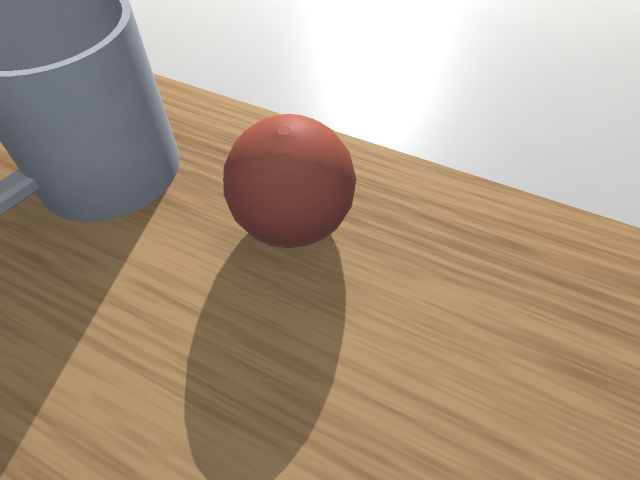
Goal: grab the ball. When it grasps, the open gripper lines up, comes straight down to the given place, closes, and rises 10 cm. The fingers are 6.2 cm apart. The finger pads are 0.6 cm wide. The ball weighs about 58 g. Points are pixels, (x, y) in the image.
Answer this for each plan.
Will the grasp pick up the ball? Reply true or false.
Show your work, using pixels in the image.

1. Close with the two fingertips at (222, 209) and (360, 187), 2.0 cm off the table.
Way in: clear.
The fingers overlap it by 3.7 cm from their tips.
Width at the pads: 5.6 cm
Once gripped, the pads press on it head-on.
Weight: about 58 g
Center of mass: (289, 182), 0.2 cm horizontally from the middle of where it's gripped
The pads can hold that.
Answer: true
